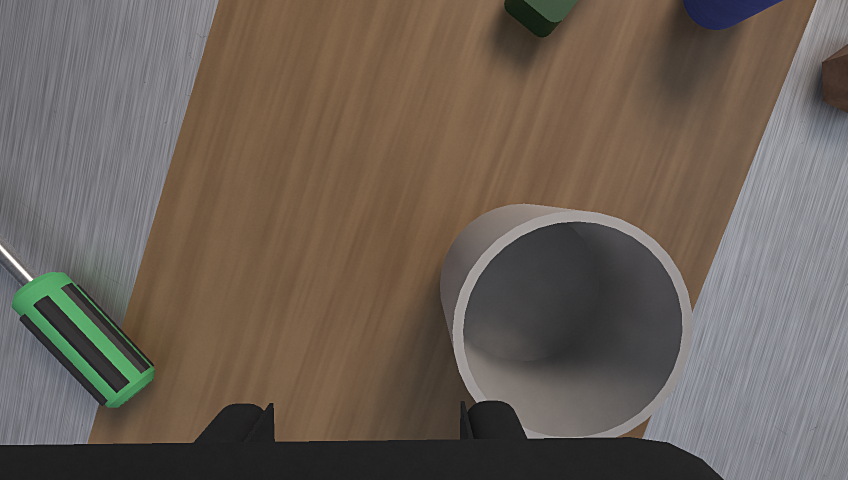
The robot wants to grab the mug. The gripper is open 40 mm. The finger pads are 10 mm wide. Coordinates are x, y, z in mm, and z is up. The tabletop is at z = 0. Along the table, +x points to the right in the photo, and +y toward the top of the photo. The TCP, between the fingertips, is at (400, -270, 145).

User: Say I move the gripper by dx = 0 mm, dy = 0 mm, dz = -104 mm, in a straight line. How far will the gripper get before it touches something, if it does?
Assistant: About 62 mm

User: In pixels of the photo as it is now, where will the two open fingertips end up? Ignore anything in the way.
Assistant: (341, 310) and (437, 310)

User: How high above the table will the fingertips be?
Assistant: 41 mm
